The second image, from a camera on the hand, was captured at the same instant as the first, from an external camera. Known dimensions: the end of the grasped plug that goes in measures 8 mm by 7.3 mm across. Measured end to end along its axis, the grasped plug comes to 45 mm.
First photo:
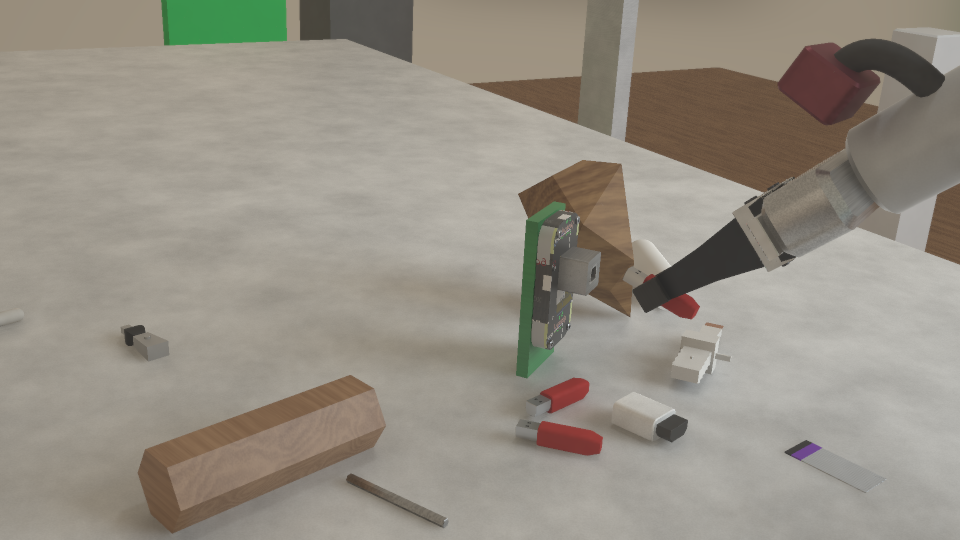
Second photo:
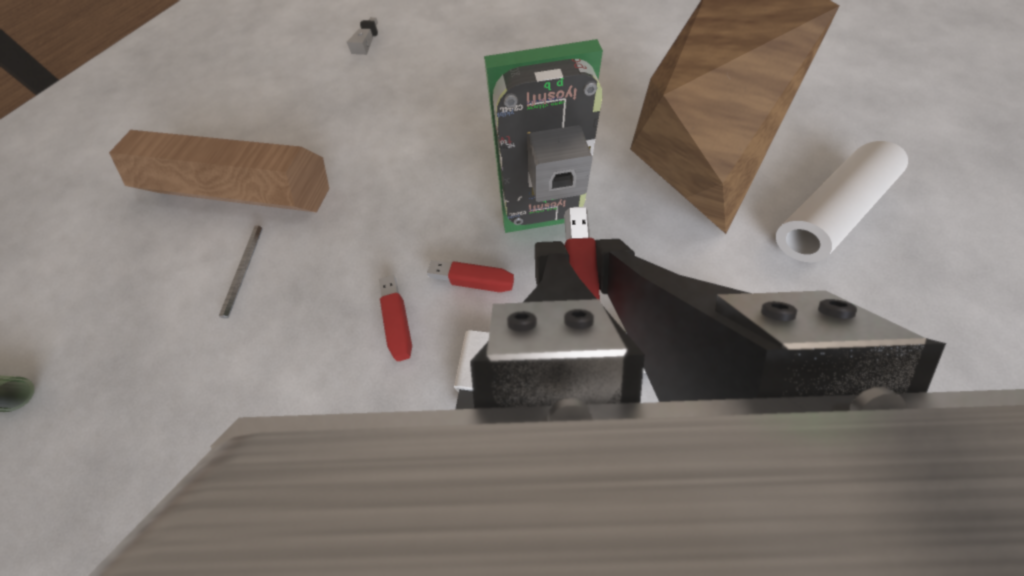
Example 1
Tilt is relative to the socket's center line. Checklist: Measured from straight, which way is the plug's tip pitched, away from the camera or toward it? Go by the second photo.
The tip is pitched 14° toward the camera.

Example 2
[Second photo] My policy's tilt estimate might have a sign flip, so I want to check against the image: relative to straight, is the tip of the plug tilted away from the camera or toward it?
The tip is tilted toward the camera.

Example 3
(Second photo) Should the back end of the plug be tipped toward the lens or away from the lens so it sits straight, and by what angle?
Toward the lens, 14°

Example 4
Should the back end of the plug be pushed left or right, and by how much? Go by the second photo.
Right, 12°

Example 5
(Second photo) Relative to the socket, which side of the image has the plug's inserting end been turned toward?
Right

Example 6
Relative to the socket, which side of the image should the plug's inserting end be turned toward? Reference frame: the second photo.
Left

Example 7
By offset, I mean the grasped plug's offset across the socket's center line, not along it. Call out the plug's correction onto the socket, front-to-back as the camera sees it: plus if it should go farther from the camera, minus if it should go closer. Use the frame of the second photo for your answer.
+5 mm

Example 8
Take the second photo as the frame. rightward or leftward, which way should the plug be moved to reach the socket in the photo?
leftward

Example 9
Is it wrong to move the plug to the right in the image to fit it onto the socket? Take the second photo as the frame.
Yes
